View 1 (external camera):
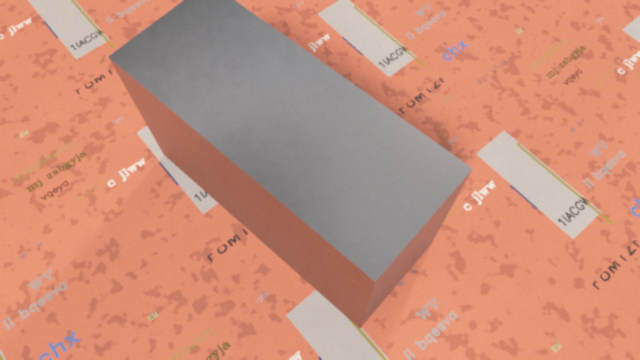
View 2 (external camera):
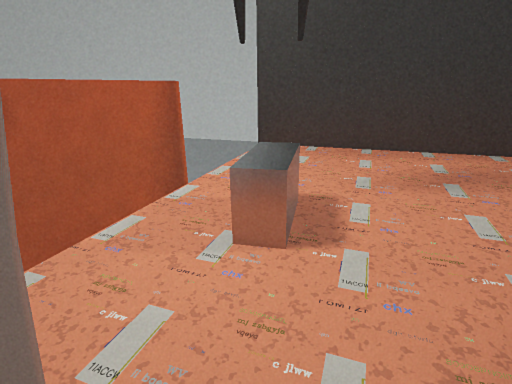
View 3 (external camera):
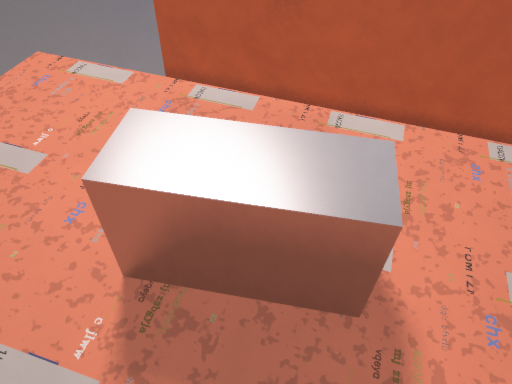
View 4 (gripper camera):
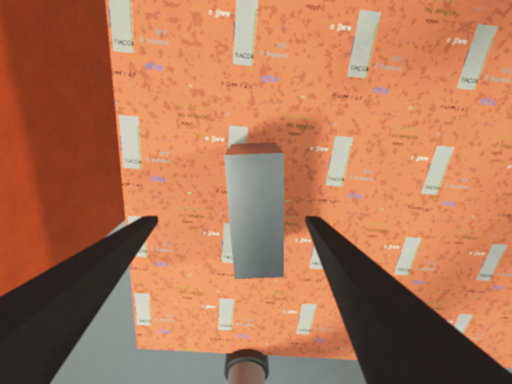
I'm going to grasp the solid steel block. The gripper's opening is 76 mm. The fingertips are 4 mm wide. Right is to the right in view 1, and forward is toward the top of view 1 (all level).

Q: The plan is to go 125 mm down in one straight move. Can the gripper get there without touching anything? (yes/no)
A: yes
